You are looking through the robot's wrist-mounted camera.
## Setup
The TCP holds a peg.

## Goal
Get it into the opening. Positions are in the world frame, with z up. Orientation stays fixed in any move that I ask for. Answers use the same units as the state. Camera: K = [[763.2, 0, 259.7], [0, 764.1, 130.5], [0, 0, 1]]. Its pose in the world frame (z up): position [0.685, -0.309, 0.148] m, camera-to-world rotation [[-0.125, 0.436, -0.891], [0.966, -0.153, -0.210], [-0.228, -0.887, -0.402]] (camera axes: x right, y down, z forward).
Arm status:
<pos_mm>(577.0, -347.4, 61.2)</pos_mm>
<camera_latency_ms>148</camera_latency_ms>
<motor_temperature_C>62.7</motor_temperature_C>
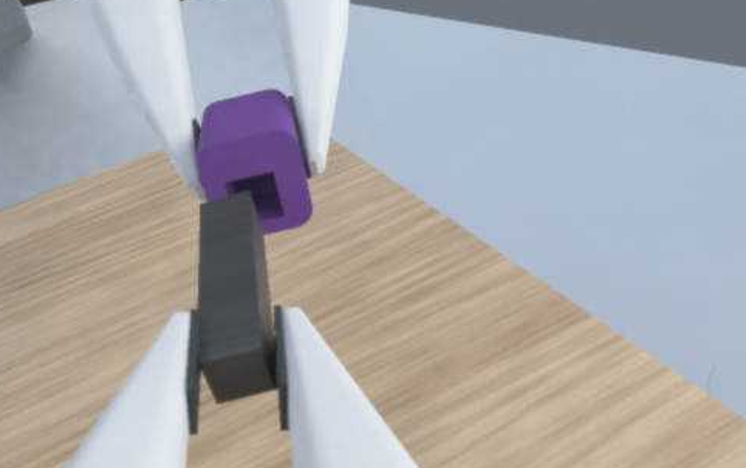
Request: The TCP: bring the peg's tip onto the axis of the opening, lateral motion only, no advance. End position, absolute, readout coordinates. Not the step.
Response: (576.3, -342.5, 59.0)

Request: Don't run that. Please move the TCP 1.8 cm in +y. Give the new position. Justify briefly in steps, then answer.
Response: Now at (577.0, -347.4, 61.2)
Move by (0.0, 18.0, 0.0)
x: 577.0 + 0.0 = 577.0
y: -347.4 + 18.0 = -329.4
z: 61.2 + 0.0 = 61.2
So: (577.0, -329.4, 61.2)
